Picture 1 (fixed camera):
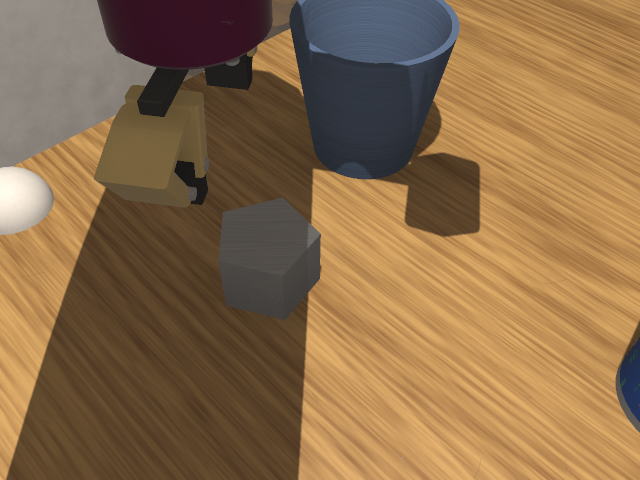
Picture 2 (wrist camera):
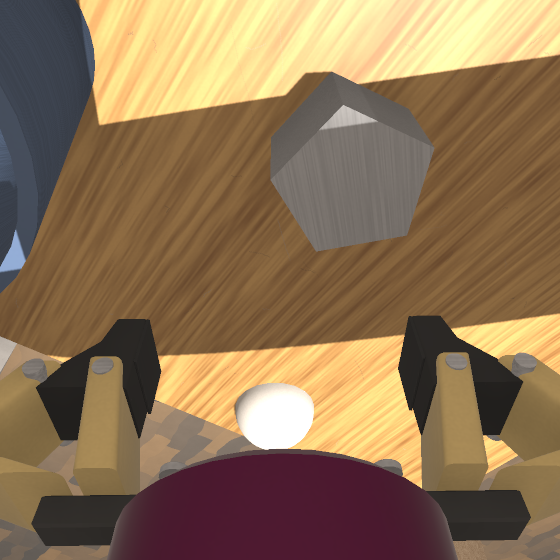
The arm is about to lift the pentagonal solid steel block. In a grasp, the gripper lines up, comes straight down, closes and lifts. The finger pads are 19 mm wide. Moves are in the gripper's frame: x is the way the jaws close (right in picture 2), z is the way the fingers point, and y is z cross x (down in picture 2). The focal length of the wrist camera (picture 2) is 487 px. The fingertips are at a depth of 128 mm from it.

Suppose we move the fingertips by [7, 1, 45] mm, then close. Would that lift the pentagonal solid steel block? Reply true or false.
false

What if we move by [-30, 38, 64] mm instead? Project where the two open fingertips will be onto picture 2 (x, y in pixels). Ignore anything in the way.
[128, 302] and [285, 300]

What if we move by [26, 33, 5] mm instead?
[258, 409] and [465, 407]
